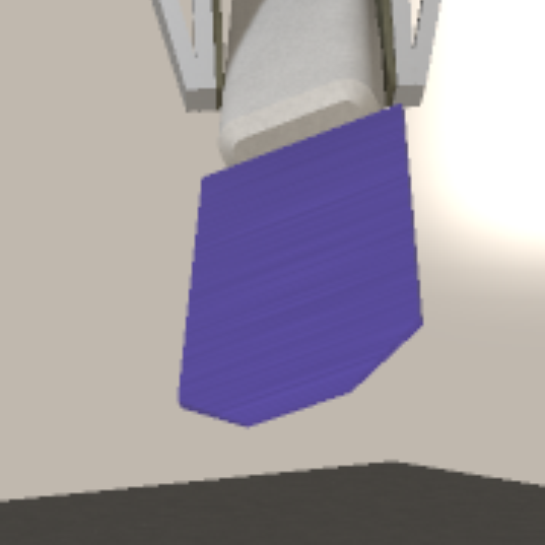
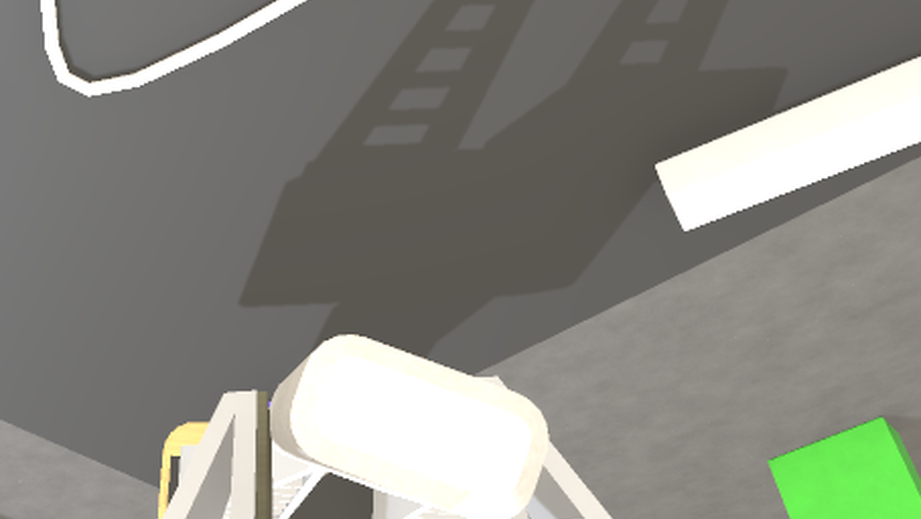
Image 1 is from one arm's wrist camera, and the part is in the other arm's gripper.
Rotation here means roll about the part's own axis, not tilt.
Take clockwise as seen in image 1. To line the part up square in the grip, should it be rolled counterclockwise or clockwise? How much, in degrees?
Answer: clockwise, 23.5°
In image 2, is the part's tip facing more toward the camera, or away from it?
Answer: away
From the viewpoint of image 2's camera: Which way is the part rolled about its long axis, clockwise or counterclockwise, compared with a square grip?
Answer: clockwise
